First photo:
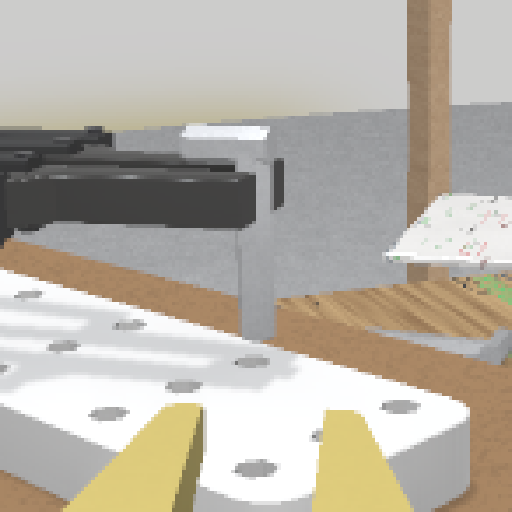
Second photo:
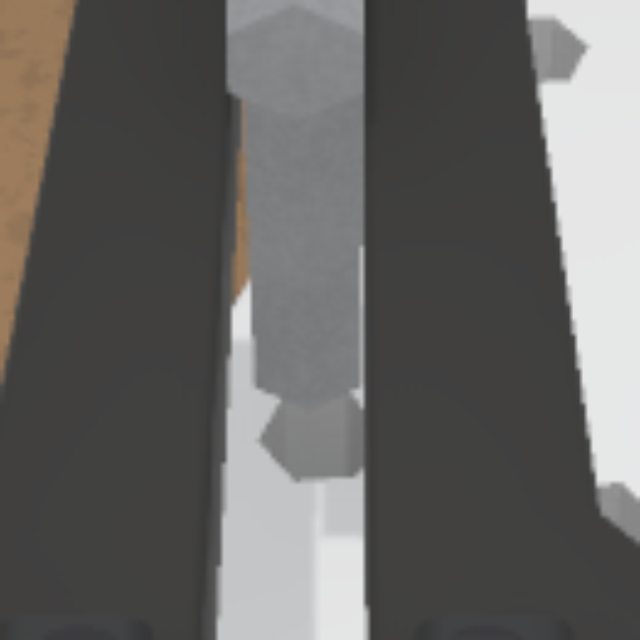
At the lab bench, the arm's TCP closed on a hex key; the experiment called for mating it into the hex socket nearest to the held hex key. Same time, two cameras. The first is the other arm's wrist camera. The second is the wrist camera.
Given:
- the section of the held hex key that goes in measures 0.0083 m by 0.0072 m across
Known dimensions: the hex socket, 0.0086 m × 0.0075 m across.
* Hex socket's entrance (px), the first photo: (252, 361)
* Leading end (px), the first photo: (258, 336)
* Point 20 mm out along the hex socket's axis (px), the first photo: (249, 273)
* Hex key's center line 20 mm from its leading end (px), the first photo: (255, 247)
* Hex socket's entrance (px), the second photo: (320, 434)
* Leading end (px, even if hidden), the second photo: (308, 367)
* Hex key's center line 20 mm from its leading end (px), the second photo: (305, 157)
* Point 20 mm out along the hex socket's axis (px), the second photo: (317, 234)
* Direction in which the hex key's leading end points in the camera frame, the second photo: [0.00, 0.75, 0.66]
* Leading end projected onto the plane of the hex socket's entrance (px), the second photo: (309, 420)
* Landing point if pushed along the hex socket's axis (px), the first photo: (258, 361)

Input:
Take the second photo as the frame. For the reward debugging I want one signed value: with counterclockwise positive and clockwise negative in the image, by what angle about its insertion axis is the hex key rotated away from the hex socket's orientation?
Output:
23°

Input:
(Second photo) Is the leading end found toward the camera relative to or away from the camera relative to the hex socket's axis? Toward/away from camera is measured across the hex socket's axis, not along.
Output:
Away
